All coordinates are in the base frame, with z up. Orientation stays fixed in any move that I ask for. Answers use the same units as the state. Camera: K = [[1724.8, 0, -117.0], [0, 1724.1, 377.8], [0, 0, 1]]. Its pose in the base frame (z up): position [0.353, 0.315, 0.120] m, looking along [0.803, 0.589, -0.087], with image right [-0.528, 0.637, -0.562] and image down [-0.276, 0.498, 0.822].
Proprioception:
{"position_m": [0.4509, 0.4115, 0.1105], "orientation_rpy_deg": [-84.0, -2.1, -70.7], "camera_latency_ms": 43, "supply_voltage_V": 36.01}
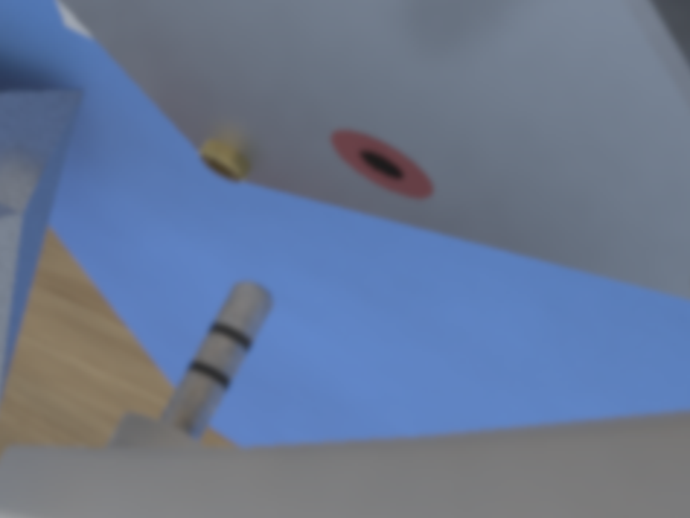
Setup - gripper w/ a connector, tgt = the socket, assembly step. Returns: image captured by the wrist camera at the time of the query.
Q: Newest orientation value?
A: [-84.0, -2.1, -70.7]
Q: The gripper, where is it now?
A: [0.4509, 0.4115, 0.1105]
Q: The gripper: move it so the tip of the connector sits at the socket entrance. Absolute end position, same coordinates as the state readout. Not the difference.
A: [0.4470, 0.4113, 0.0978]
